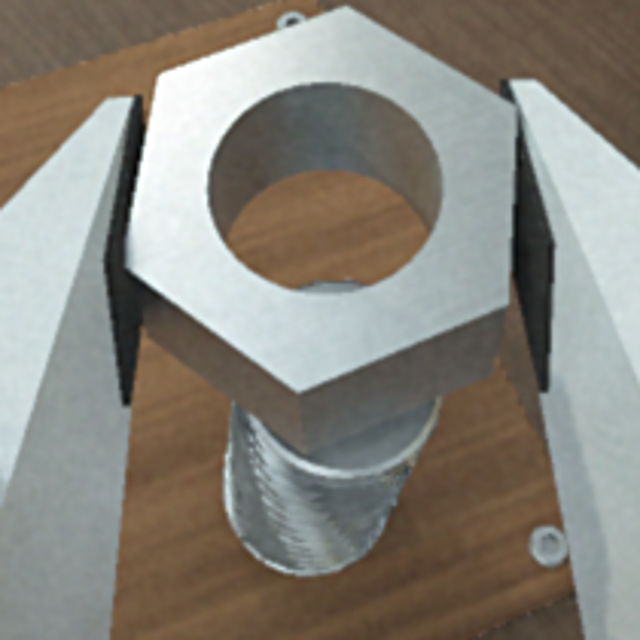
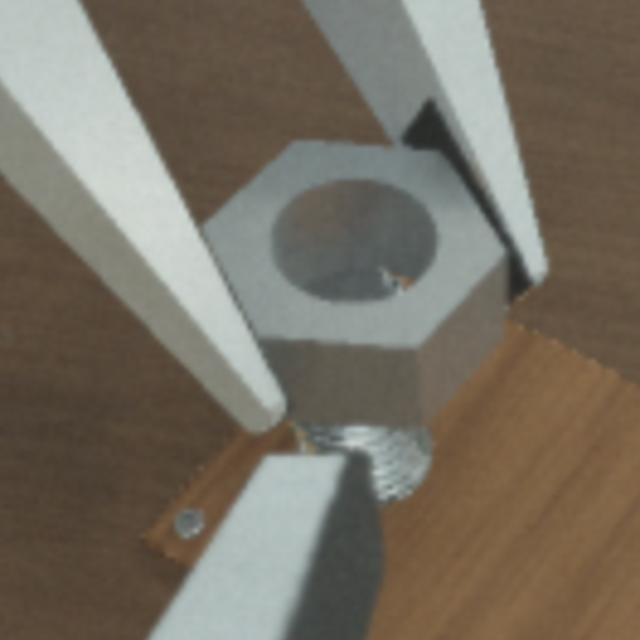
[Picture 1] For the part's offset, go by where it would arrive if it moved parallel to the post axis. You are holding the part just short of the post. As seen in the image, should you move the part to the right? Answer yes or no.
Yes
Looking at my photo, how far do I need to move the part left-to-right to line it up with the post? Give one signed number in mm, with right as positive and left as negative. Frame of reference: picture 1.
+4.0 mm
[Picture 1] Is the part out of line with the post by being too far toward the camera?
No
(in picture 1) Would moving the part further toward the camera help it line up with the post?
Yes
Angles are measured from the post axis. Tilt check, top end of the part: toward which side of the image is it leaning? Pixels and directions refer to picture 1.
Left
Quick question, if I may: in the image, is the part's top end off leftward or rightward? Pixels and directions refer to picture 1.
It is off 6° leftward.
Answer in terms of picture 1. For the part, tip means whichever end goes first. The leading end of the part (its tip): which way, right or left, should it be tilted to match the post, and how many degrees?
Left, 6°
